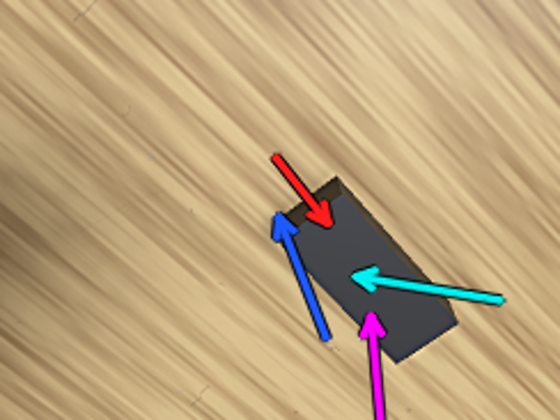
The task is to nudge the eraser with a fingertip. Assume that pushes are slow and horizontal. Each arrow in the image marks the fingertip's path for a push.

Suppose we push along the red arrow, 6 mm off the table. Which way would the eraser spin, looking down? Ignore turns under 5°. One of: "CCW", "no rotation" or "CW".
no rotation
